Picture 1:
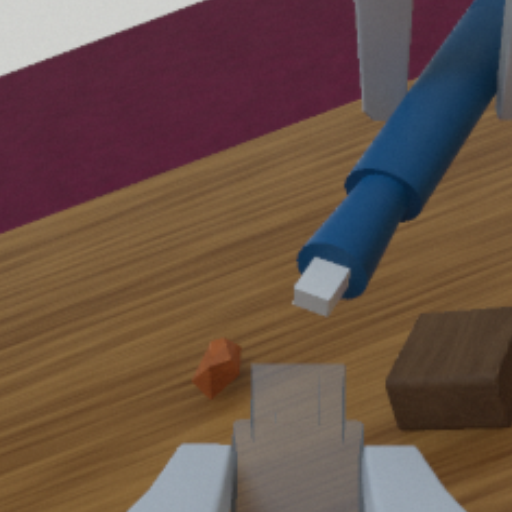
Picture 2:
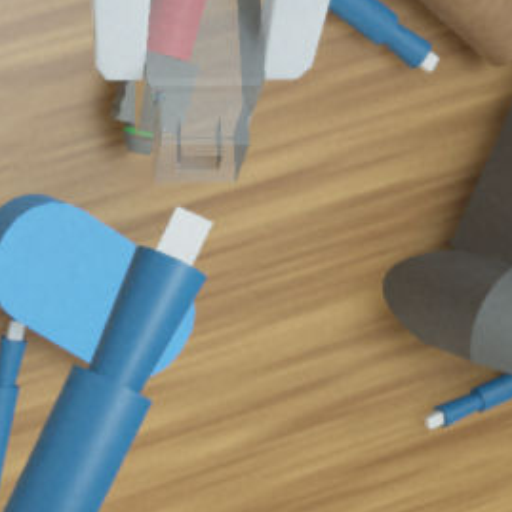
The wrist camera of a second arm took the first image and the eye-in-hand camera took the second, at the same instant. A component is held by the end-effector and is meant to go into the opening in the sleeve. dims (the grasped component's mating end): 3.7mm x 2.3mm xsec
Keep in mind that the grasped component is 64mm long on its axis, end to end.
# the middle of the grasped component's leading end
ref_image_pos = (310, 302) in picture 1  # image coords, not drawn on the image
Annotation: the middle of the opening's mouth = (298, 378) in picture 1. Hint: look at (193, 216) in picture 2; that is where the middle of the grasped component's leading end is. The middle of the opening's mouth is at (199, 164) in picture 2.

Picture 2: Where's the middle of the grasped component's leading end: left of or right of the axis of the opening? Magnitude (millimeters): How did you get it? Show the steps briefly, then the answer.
Tip at (193, 216), opening at (199, 164)
Gap along the axis ≈ 6.9 mm
Pushed straight in, it lands at (191, 152)
Its miss has a component of 8.0 px left
Scale that way ≈ 10.36 px/mm
Offset = 8.0 / 10.36 = 0.8 mm
Answer: left, 0.8 mm
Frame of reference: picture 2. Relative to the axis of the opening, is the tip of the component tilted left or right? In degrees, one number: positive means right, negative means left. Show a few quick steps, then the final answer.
Tip at (193, 216)
20 mm back along its center line: (102, 404)
If it were straight, that would be at (201, 413)
The difference has a component of 100.9 px left
At about 10.7 px/mm, that's 100.9 / 10.7 = 9.4 mm
Its back end leans asin(9.4 / 20) = 28° that way, so its tip points right
Answer: 28
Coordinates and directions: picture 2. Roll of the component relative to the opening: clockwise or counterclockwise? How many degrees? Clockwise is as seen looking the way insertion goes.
clockwise, 2 degrees
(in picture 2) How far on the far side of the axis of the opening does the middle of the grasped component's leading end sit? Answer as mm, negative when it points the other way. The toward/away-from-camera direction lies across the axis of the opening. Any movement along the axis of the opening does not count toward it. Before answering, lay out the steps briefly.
Picture 2: tip at (193, 216), opening at (199, 164)
Picture 1: tip at (310, 302), opening at (298, 378)
Let g be the gap along the axis, d the offset away from picture 2's camera, and s the offset to the right in picture 2
s ≈ -0.8 mm
In picture 2 it looks 4.8 mm out along the axis: 0.86 g + 0.52 d = 4.8
In picture 1 it looks 7.2 mm out along the axis: 0.93 g - 0.37 d + 0.07 s = 7.2
Solving: g = 6.9 mm, d = -2.2 mm
Answer: -2.2
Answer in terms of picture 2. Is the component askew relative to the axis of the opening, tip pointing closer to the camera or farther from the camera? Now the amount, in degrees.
closer, 16 degrees
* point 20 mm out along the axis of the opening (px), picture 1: (298, 194)
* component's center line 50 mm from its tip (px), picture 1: (487, 40)
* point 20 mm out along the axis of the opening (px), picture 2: (207, 351)
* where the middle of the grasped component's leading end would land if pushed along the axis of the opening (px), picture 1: (310, 370)
